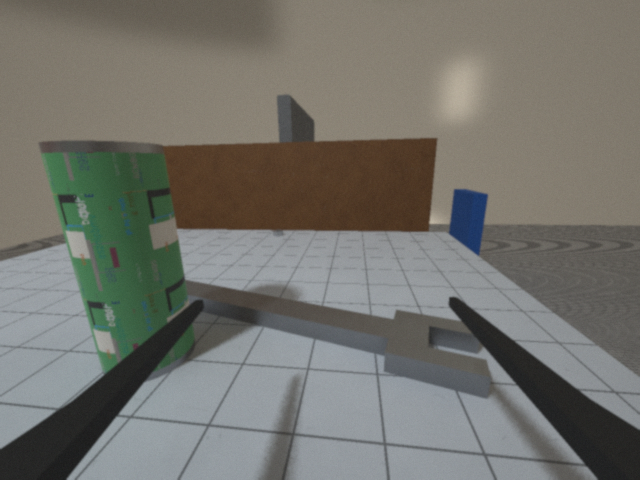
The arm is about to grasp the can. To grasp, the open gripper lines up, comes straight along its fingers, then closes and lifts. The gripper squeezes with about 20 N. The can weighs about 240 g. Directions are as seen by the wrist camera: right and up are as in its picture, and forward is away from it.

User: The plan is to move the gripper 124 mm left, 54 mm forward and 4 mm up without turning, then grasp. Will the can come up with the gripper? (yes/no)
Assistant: yes
